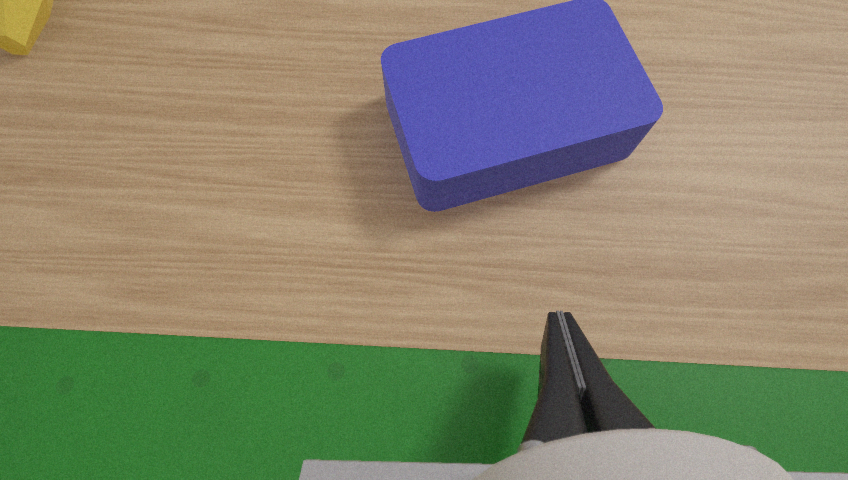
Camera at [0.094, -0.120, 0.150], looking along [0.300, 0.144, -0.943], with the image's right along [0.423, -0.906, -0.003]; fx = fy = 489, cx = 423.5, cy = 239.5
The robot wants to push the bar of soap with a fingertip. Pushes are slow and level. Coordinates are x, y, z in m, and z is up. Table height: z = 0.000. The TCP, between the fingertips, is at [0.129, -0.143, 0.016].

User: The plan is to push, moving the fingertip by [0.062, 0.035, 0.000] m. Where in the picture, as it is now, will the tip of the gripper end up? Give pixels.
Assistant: [517, 106]

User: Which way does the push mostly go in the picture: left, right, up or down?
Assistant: up

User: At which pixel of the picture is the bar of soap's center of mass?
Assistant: [512, 103]

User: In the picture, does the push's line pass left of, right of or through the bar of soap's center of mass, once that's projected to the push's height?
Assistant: Through it

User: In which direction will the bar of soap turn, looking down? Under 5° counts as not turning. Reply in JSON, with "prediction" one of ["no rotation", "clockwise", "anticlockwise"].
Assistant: {"prediction": "no rotation"}
